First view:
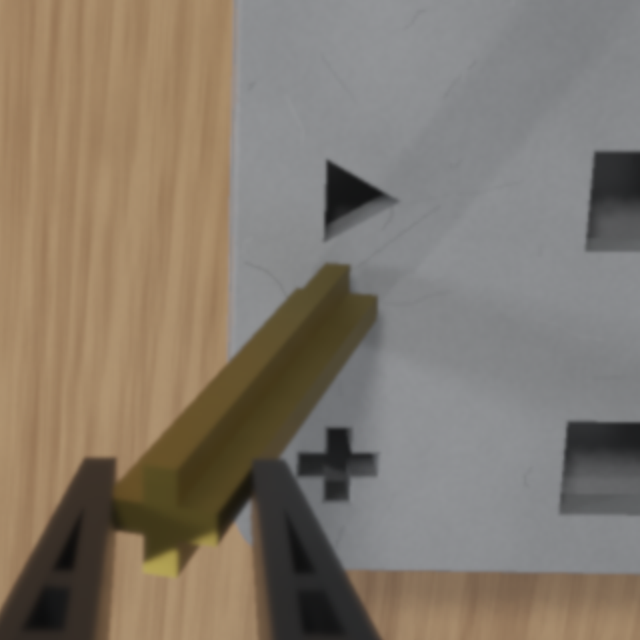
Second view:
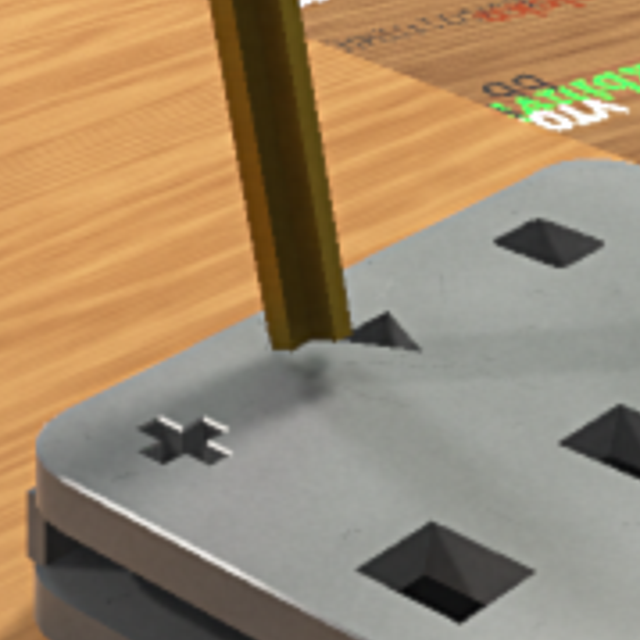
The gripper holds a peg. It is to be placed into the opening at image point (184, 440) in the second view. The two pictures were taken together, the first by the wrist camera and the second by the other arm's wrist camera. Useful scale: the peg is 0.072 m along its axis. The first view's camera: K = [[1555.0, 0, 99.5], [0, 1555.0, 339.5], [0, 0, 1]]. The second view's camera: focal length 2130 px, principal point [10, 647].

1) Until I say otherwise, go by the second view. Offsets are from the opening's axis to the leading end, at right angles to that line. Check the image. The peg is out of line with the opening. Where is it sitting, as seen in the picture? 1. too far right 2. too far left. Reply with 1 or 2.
1
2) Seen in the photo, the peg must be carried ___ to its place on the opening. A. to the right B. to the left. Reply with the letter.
B
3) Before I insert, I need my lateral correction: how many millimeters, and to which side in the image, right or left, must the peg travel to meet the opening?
14.3 mm, left
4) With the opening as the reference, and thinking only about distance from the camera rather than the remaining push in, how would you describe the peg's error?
Further from the camera than the target
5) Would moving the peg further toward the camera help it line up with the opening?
Yes
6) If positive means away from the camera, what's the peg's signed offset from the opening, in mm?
+20.9 mm
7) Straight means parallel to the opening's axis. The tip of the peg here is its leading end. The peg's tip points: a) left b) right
b
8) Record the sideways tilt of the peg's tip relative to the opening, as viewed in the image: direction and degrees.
Right, 14°
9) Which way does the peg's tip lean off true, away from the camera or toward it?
Toward
